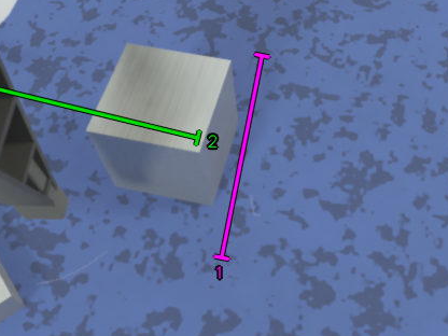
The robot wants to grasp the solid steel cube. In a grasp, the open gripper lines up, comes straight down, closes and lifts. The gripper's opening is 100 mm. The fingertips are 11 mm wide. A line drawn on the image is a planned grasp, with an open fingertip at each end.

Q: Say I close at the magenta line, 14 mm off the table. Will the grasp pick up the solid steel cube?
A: No.
